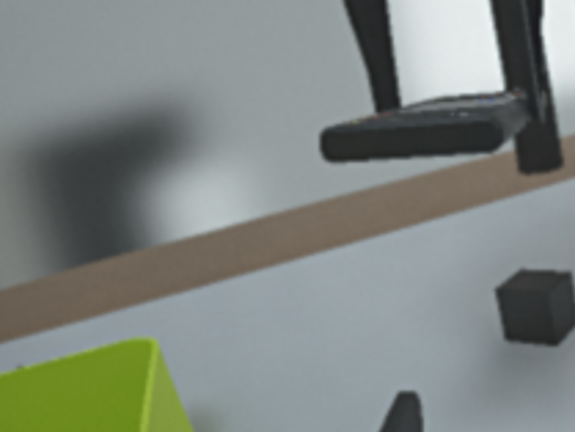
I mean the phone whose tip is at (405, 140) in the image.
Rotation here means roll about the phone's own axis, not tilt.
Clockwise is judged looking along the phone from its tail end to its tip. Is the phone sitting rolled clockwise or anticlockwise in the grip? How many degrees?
Anticlockwise, 5°
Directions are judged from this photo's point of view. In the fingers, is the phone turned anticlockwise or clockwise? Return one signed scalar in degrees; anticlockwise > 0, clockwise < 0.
-5
